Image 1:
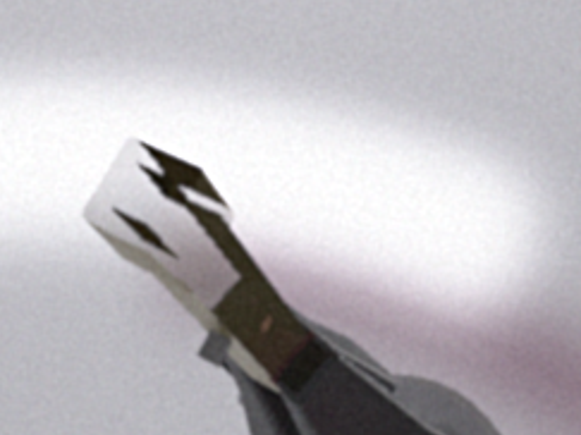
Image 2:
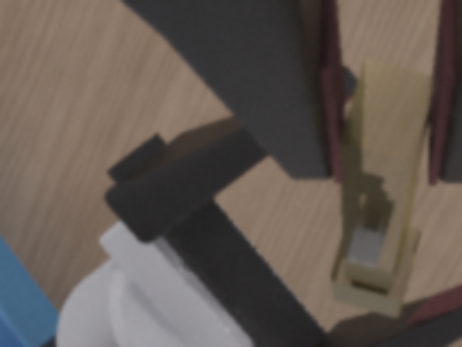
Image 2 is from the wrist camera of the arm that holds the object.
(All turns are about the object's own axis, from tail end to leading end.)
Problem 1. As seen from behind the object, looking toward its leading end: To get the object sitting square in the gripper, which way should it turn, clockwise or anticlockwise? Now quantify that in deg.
Anticlockwise, 14°
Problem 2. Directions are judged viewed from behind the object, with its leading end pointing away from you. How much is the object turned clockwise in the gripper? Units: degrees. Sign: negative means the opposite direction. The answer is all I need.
14
